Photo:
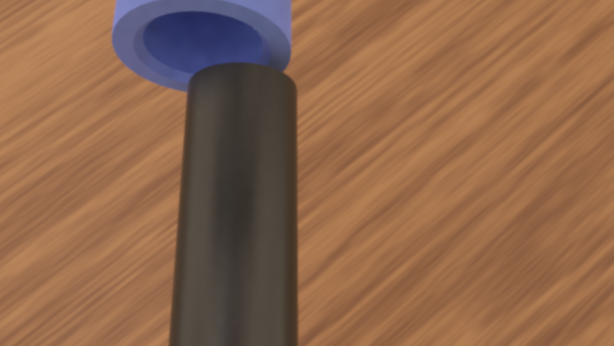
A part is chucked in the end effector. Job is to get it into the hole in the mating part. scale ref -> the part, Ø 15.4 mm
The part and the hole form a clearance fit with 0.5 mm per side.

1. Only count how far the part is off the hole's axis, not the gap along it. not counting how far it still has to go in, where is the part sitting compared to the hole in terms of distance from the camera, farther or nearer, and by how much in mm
farther, 3.2 mm

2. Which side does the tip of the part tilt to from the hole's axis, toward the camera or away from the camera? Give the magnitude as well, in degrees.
0°

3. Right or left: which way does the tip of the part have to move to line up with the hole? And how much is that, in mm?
left, 5.7 mm
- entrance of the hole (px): [203, 52]
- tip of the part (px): [242, 90]
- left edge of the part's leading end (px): [187, 87]
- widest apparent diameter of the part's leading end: 109 px
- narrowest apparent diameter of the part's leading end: 52 px
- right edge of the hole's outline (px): [262, 56]
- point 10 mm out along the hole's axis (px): [199, 118]
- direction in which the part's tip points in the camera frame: [0.00, -0.93, 0.36]
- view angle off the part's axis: 62°
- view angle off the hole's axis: 58°
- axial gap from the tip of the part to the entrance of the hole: 3.7 mm
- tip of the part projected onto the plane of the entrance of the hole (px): [243, 67]
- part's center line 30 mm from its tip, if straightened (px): [235, 308]
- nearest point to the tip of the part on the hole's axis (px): [201, 76]
